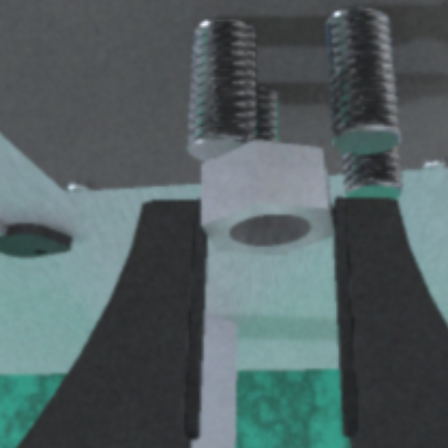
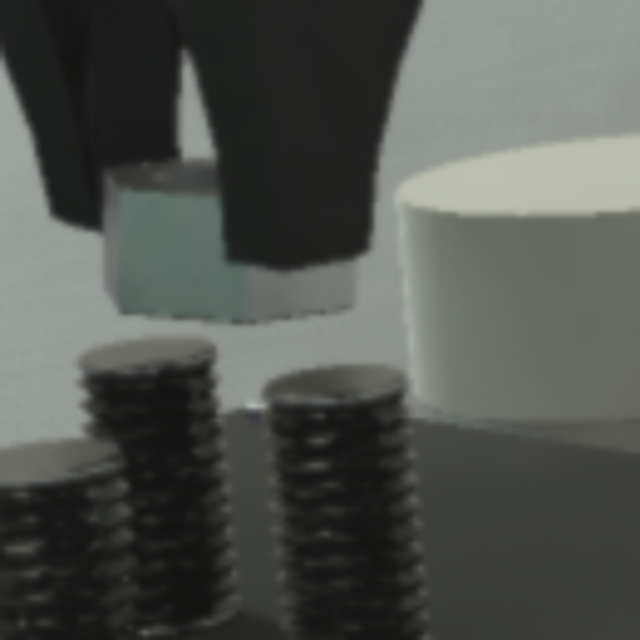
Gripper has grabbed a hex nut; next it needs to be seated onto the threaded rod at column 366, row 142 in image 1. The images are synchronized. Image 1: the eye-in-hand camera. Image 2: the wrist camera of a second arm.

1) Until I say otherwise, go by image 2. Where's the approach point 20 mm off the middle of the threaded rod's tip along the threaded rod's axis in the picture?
(306, 81)

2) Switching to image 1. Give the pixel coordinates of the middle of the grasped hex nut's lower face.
(266, 168)

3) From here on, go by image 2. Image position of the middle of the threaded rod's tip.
(333, 379)

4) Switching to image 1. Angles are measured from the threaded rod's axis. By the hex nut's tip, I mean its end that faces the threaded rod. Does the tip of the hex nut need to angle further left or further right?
Further right

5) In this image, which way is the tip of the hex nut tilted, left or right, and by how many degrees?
Left, 4 degrees

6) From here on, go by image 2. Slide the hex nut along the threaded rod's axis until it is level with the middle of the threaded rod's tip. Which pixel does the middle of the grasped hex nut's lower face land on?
(233, 352)

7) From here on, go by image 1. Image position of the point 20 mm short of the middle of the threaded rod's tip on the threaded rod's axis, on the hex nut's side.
(378, 296)

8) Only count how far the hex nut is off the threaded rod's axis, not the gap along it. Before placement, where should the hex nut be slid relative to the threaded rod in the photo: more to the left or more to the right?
It should be slid more to the right.

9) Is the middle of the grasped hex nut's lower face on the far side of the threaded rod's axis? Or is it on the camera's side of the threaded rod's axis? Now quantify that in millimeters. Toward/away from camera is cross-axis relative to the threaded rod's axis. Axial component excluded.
Camera's side, 1.1 mm

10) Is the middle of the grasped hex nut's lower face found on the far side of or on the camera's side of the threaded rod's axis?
Camera's side

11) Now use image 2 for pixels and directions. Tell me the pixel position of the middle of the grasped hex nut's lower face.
(228, 299)

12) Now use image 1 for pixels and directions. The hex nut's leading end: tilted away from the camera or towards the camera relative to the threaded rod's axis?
Away

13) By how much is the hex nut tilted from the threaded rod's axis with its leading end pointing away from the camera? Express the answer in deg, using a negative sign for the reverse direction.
+5

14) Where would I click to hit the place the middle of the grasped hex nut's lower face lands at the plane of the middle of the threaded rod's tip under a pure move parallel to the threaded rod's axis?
(266, 142)

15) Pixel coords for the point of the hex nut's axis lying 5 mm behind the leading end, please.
(269, 204)

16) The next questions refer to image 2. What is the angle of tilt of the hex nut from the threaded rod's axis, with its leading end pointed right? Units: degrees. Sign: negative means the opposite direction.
-6

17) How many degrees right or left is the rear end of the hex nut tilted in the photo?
6° right.
